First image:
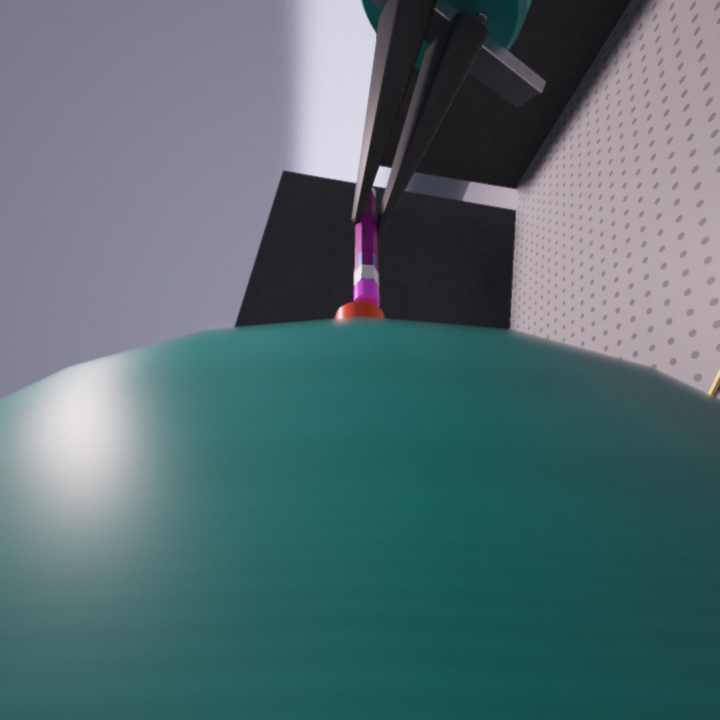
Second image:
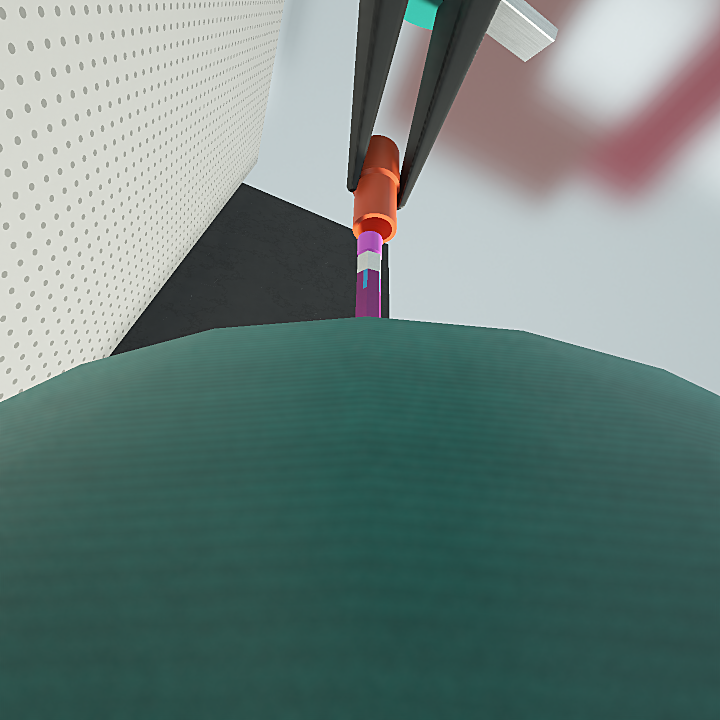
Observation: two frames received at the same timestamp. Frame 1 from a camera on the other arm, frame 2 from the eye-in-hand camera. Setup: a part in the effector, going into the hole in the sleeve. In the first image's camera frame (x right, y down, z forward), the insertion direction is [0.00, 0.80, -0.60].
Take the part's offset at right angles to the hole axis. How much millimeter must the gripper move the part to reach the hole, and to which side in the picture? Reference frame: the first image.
3 mm to the left
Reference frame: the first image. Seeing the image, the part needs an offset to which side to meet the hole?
The left
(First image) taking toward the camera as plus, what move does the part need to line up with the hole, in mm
-1 mm
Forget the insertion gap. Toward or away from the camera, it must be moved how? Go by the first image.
Away from the camera
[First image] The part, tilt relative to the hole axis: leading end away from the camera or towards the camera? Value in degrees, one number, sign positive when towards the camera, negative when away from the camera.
-1.7
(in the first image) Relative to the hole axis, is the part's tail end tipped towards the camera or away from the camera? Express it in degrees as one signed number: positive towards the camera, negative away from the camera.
1.7
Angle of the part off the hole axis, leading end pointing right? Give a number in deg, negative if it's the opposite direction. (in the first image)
-0.4
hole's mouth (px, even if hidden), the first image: (359, 319)
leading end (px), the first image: (366, 305)
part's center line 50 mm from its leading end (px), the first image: (366, 234)
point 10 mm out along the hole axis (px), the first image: (359, 302)
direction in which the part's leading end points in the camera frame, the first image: [-0.01, 0.82, -0.58]
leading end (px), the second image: (370, 238)
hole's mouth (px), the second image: (374, 230)
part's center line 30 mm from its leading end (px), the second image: (368, 296)
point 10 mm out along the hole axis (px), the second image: (374, 248)
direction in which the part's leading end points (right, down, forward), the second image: [0.03, -0.93, 0.37]
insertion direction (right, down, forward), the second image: [0.04, -0.94, 0.35]
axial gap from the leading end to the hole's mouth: 7 mm
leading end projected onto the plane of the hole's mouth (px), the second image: (370, 226)
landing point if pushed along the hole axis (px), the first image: (366, 316)
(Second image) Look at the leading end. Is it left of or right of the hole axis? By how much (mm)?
left, 2 mm
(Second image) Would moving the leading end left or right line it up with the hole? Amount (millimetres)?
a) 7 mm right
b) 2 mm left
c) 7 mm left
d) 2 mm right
d
